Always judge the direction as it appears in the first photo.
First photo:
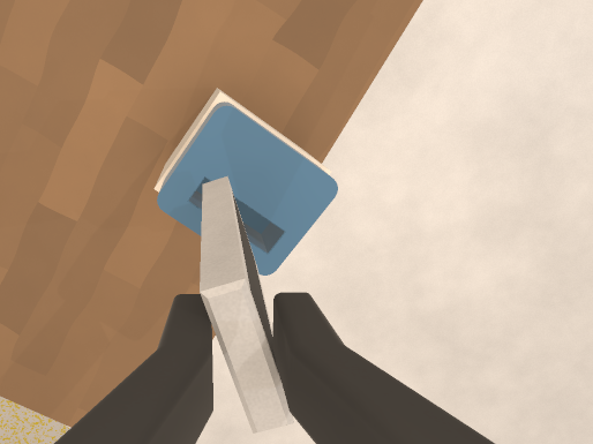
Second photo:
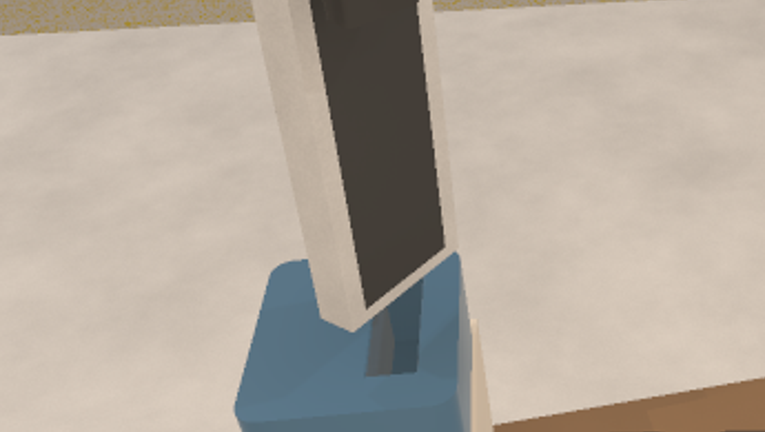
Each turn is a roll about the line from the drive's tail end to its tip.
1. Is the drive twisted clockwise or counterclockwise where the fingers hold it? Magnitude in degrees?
17° counterclockwise
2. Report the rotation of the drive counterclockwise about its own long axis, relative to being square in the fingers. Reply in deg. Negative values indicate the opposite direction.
17
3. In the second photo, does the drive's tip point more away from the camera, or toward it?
away
